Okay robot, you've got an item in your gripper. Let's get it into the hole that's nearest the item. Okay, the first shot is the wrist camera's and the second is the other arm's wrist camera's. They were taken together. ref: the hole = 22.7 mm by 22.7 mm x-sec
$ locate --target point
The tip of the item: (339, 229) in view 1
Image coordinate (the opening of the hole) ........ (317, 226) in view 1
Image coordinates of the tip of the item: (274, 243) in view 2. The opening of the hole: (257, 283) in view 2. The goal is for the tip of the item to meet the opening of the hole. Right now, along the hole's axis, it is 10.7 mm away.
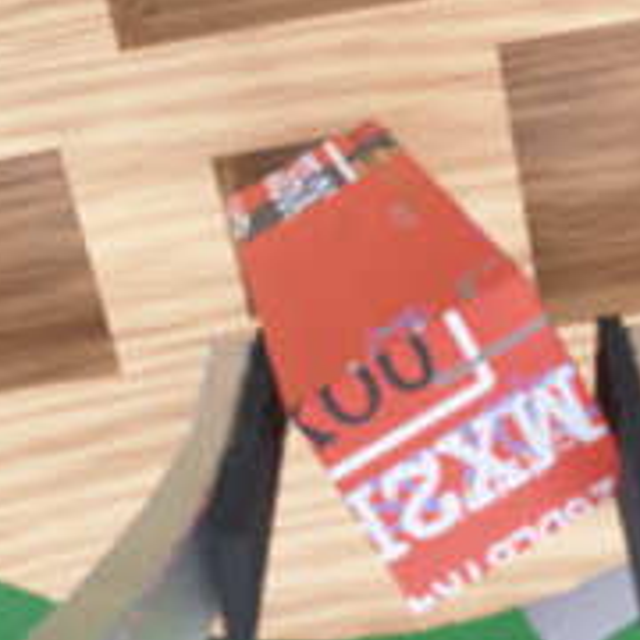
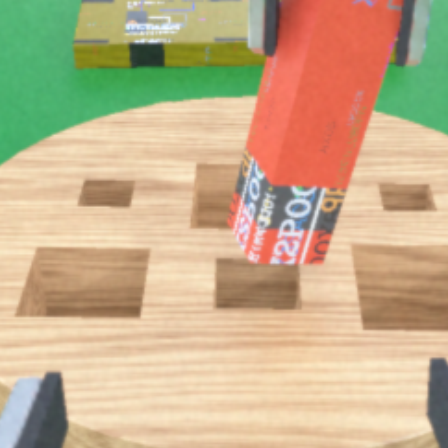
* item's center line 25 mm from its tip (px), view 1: (372, 284)
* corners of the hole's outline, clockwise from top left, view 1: (210, 157), (388, 127), (420, 293), (250, 321)
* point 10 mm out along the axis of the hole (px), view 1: (311, 254)
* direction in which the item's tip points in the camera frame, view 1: [-0.19, -0.27, 0.94]
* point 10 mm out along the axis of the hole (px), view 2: (258, 251)
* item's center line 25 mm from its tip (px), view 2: (298, 157)
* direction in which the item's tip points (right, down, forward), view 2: [-0.22, 0.79, 0.57]
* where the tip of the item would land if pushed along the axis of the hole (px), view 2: (272, 277)
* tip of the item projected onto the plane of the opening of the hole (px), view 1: (344, 201)
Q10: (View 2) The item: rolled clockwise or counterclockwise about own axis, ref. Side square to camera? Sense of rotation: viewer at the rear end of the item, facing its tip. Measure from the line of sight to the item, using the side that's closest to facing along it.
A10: counterclockwise
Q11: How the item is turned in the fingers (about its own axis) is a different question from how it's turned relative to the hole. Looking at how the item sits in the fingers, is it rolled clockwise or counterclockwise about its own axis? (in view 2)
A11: counterclockwise
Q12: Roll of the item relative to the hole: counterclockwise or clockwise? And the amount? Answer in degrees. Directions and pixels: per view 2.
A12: 18 degrees counterclockwise
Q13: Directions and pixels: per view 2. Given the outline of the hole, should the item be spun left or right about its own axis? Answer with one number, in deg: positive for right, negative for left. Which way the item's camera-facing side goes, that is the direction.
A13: -18
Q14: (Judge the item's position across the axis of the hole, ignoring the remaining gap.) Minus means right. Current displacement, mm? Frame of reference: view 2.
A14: -4 mm
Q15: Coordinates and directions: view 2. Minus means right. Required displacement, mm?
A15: 4 mm
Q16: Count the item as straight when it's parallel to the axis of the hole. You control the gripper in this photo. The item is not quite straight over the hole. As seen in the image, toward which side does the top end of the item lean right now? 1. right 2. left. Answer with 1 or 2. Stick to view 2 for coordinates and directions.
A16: 1
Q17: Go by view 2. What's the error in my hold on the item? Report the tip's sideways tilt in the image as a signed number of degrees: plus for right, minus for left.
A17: -12°
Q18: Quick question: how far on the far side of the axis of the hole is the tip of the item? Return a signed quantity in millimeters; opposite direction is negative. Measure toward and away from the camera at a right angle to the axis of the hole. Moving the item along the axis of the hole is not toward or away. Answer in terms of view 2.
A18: 3
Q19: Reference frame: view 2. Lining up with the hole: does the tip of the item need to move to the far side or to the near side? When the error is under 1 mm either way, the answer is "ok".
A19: near side
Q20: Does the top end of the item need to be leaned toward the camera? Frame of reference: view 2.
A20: Yes
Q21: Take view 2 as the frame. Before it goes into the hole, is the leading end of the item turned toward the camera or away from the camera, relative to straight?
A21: toward
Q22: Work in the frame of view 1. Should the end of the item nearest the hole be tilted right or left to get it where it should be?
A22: right
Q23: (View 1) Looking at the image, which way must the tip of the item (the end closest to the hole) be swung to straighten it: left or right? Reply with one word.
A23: right
